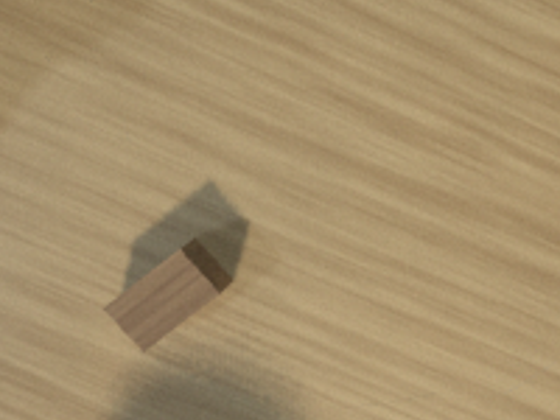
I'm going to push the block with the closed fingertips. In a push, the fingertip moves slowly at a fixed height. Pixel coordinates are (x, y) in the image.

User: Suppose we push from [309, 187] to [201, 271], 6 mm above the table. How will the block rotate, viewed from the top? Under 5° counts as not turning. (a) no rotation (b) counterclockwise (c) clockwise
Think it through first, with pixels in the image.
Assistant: In the image, it goes mostly left.
The center of mass is at [169, 294].
The push's line passes through the center of mass.
Pushing left, through the center of mass, slides it with almost no turn.
Answer: a
